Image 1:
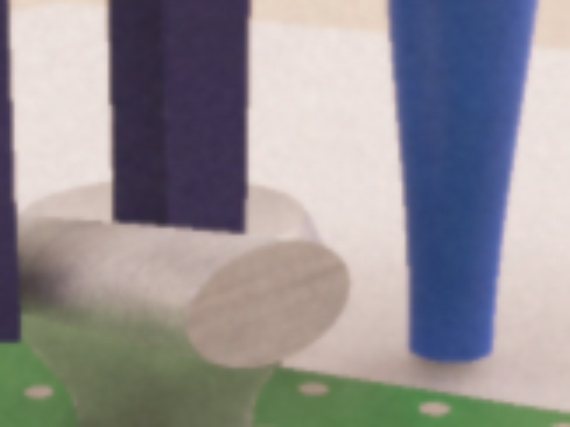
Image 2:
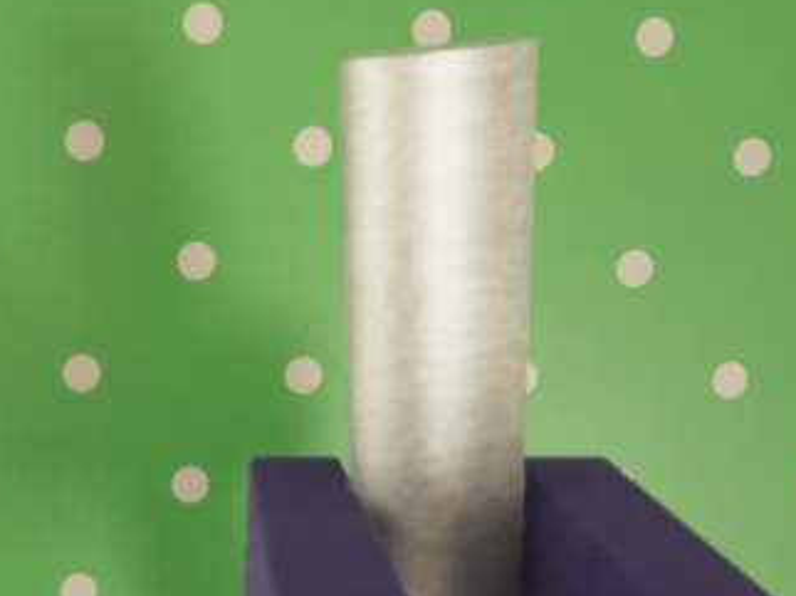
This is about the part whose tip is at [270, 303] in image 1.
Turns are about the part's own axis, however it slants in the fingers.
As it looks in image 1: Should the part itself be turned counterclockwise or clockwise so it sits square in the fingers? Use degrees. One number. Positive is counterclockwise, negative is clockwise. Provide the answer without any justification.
-15.9
